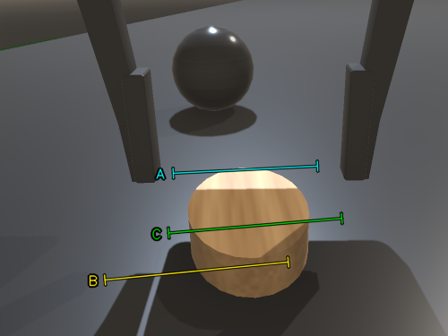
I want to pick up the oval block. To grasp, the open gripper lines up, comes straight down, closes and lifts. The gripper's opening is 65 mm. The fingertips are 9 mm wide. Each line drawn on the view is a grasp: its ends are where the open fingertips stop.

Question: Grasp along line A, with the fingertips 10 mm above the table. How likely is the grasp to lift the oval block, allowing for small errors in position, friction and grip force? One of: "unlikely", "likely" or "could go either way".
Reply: unlikely
